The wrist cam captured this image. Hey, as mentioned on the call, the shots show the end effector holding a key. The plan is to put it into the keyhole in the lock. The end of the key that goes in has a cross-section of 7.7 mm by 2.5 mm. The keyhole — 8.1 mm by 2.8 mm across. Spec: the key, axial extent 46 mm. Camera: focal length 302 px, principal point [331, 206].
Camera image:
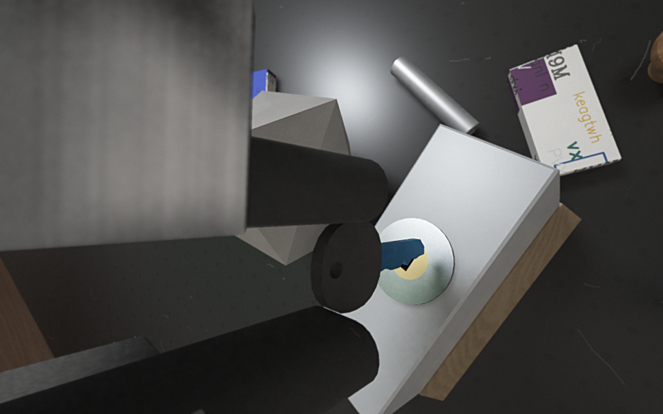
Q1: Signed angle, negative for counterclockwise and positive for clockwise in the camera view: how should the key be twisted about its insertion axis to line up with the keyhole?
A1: 26°

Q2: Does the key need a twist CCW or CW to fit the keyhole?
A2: It needs a 26° twist CW.

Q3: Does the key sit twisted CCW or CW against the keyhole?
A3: It sits twisted 26° CCW.

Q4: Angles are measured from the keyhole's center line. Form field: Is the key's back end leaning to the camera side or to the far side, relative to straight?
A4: The back end leans 6° to the far side.

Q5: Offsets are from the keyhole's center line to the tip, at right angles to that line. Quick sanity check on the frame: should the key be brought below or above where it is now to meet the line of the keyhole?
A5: Below

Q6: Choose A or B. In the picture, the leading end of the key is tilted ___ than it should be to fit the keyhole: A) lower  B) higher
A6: B

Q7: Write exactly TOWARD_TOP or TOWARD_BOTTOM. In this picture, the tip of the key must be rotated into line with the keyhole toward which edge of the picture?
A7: TOWARD_BOTTOM

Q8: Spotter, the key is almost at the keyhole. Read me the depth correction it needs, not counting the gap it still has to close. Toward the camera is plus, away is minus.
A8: -7.2 mm

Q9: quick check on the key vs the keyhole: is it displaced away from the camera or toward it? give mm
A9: toward the camera, 7.2 mm
